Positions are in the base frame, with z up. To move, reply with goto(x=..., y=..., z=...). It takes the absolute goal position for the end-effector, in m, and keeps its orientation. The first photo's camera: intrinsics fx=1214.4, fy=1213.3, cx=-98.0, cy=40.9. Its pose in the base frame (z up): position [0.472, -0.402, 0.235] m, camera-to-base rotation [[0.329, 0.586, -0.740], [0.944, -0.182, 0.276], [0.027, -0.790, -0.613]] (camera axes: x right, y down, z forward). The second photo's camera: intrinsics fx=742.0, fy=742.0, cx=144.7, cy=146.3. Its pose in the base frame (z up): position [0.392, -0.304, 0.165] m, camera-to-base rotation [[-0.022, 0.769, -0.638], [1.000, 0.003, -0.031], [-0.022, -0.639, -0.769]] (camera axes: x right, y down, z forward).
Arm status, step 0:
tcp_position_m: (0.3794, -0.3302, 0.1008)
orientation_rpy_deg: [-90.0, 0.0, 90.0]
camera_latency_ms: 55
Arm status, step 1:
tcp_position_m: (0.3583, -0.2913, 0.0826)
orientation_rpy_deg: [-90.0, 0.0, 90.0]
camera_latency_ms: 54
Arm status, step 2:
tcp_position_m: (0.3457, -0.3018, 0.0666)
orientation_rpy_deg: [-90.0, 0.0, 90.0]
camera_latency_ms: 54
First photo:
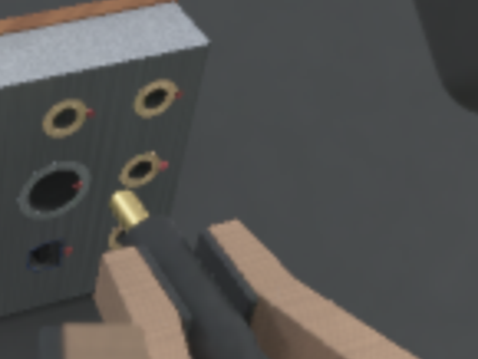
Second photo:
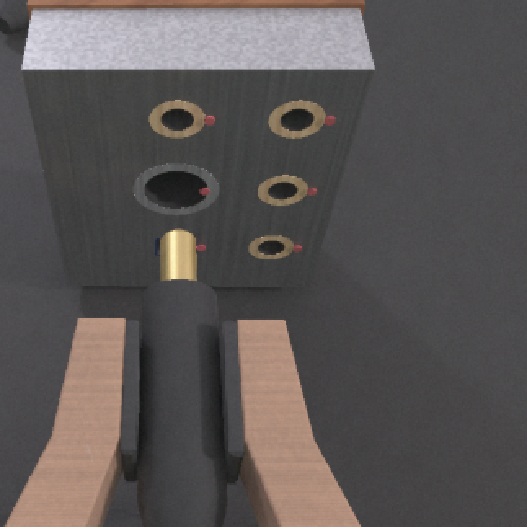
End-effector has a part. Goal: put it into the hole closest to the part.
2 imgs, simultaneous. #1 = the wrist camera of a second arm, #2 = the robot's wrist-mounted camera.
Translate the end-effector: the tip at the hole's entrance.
goto(x=0.3209, y=-0.3018, z=0.0665)
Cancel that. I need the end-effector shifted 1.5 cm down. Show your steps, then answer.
Now at (0.3457, -0.3018, 0.0666)
Move by (0.0000, 0.0000, -0.0150)
x: 0.3457 + 0.0000 = 0.3457
y: -0.3018 + 0.0000 = -0.3018
z: 0.0666 - 0.0150 = 0.0516
Final answer: goto(x=0.3457, y=-0.3018, z=0.0516)
